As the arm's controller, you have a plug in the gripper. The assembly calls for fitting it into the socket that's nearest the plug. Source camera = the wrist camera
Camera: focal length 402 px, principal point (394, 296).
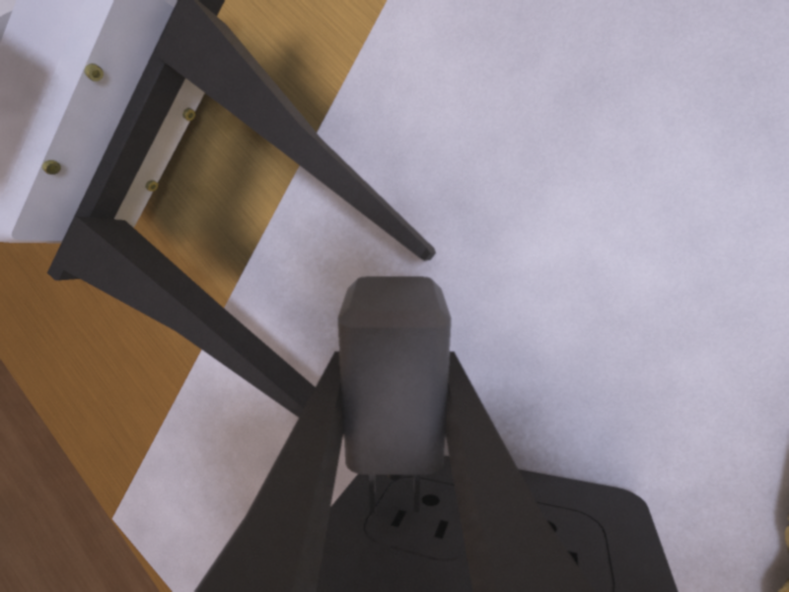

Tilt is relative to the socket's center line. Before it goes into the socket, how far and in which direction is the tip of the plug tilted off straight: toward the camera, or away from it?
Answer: 12.3° away from the camera
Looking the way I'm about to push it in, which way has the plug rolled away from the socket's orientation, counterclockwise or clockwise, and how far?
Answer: Counterclockwise, 21.2°.
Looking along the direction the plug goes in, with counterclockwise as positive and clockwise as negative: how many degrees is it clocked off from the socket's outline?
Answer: 21.2°
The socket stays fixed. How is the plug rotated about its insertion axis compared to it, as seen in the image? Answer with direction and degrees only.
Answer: counterclockwise 21.2 degrees
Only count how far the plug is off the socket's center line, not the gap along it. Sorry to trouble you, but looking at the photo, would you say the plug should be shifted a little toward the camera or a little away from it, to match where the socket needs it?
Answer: toward
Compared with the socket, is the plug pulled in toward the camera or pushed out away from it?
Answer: Pushed out
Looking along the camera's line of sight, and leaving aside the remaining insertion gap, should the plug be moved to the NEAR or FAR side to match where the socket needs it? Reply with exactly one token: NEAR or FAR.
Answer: NEAR
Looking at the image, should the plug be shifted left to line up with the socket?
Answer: No
